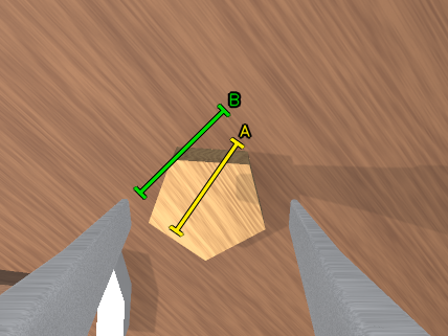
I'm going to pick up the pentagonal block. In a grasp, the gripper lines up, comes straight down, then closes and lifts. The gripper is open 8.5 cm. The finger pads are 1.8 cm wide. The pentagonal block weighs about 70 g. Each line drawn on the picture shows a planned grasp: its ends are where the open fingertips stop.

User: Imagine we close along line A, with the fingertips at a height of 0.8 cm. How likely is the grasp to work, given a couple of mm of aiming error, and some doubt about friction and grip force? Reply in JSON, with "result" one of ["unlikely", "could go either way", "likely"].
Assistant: {"result": "likely"}
